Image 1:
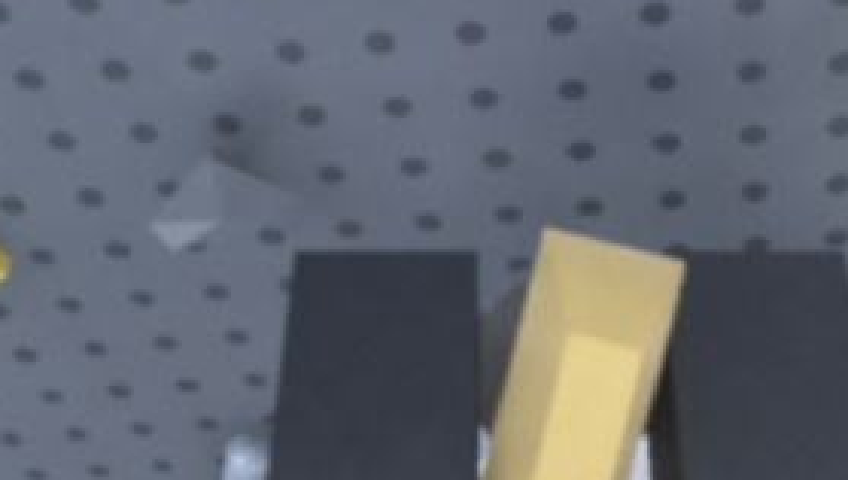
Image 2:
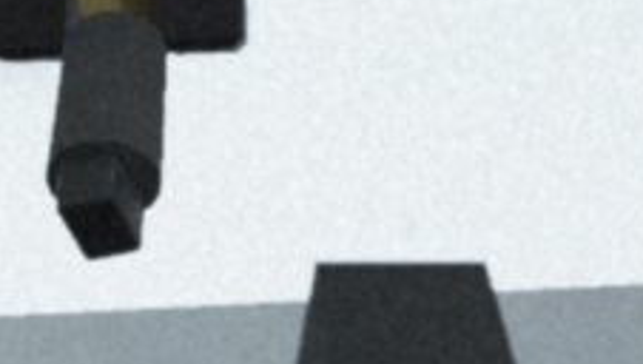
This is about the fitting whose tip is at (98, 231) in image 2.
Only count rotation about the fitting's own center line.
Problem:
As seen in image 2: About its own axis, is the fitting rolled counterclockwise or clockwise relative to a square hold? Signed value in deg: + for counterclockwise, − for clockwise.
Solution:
14

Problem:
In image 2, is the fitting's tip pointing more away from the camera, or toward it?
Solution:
Toward

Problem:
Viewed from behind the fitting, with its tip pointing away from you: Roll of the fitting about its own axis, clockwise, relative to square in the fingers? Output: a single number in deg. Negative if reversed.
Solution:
14

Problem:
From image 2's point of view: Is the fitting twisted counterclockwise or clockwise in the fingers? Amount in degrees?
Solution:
14° counterclockwise

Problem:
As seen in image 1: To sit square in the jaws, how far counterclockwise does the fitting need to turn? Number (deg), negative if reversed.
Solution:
14
